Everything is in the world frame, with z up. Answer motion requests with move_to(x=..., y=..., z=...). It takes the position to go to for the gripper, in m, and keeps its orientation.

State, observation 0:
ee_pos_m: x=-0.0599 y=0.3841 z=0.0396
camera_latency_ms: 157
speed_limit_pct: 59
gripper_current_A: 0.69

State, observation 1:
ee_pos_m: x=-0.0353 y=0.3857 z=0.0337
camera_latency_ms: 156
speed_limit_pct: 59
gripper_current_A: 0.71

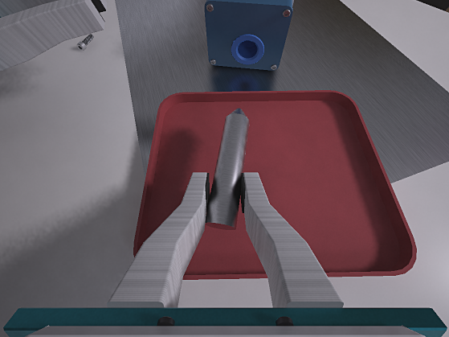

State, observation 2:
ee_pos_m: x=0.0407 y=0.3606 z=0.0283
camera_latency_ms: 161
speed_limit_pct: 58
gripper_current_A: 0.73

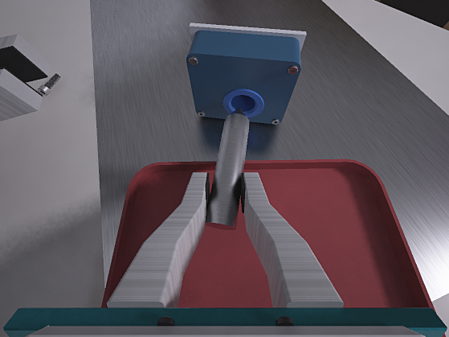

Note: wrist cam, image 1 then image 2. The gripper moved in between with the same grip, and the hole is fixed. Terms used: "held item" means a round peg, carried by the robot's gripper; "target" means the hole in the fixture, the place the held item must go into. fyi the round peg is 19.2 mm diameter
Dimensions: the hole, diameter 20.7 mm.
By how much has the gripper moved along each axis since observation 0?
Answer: x=0.1006 y=-0.0235 z=-0.0113
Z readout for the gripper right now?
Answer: 0.0283 m
